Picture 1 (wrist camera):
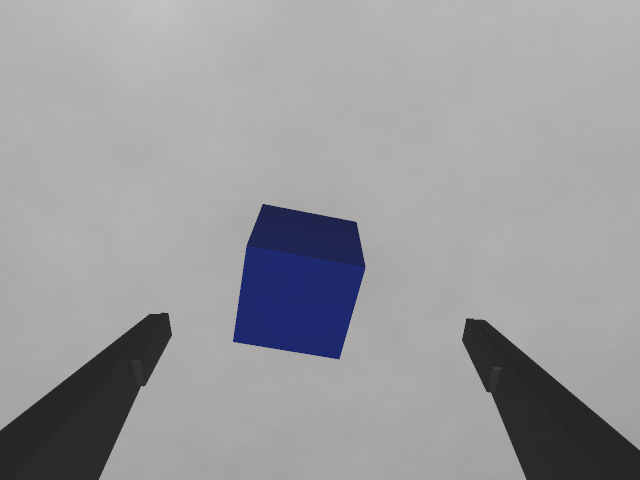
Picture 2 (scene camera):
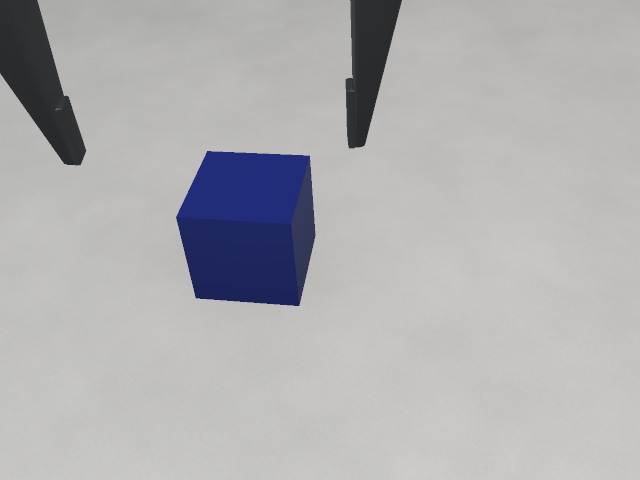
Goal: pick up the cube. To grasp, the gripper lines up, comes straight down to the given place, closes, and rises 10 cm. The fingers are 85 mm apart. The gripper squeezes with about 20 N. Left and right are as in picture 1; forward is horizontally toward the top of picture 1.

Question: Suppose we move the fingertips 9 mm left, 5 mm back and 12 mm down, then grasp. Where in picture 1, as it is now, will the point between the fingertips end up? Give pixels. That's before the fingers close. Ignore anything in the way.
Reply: (290, 316)

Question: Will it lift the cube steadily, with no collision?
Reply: No.
